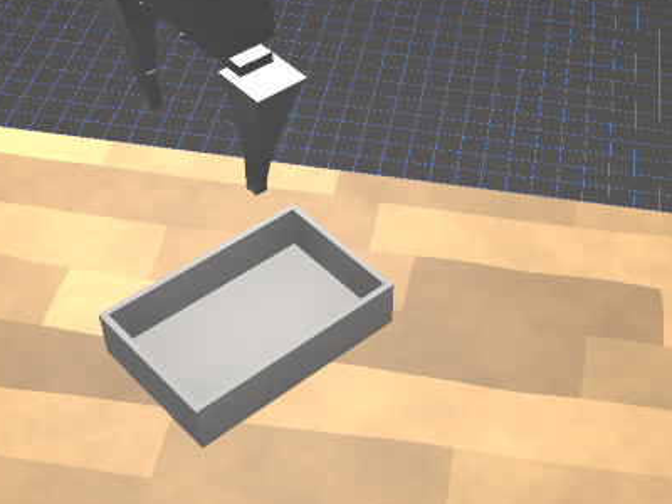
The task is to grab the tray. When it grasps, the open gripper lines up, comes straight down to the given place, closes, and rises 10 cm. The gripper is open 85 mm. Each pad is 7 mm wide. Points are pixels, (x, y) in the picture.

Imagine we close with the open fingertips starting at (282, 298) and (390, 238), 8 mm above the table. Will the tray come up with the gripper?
Yes
